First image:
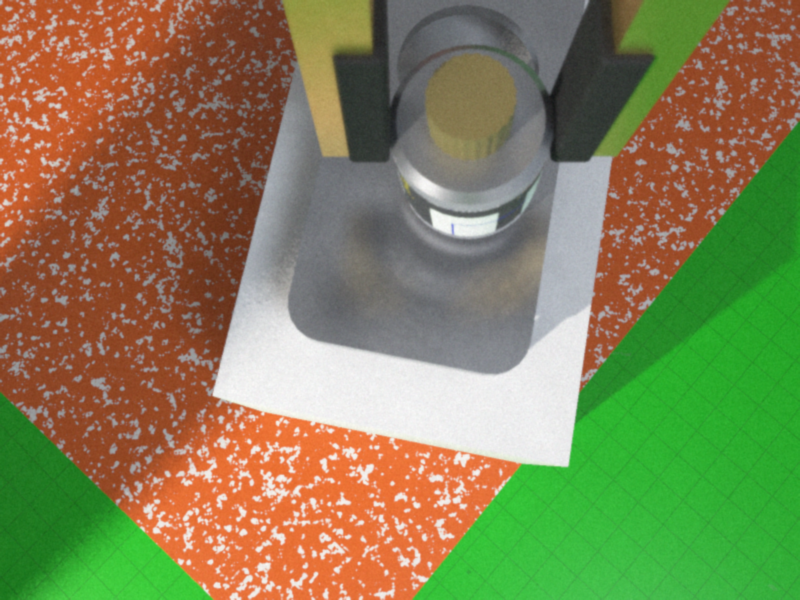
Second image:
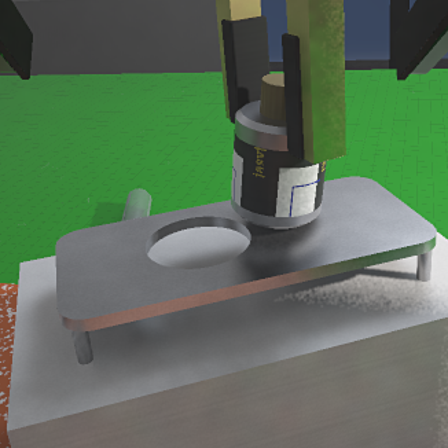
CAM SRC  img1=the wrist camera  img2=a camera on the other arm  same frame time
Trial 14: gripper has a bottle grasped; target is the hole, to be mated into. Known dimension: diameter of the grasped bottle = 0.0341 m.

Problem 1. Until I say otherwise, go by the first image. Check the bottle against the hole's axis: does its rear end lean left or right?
Left

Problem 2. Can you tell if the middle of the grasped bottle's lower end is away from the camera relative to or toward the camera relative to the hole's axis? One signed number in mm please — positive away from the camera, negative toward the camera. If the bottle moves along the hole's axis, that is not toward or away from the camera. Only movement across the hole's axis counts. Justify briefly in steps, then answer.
The first image: lower end at (468, 175), hole at (467, 68)
The second image: lower end at (275, 208), hole at (198, 240)
Let g be the gap along the axis, d the offset away from the first image's camera, and s the offset to the right in the first image
s ≈ 5.9 mm
In the first image it looks -25.7 mm out along the axis: 0.51 g + 0.86 d - 0.02 s = -25.7
In the second image it looks 8.3 mm out along the axis: 0.88 g - 0.07 d + 0.47 s = 8.3
Solving: g = 3.7 mm, d = -32.0 mm
Final answer: -32.0

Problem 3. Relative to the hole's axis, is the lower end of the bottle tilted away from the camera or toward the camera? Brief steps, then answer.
Lower end at (468, 175)
50 mm back along its center line: (470, 98)
If it were straight, that would be at (494, 72)
The difference has a component of 28.5 px toward the camera
At about 4.86 px/mm, that's 28.5 / 4.86 = 5.9 mm
Its rear end leans asin(5.9 / 50) = 7° that way, so its lower end points away from the camera
Final answer: Away

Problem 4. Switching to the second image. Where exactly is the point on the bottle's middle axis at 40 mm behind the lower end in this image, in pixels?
(283, 109)

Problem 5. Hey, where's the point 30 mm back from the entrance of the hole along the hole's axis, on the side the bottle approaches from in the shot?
(189, 164)

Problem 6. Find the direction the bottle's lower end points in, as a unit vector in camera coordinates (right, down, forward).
[-0.05, 0.91, 0.41]

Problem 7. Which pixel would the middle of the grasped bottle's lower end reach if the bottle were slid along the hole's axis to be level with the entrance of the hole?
(275, 217)

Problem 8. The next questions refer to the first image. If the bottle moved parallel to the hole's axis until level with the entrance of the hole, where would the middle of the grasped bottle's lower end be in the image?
(467, 180)
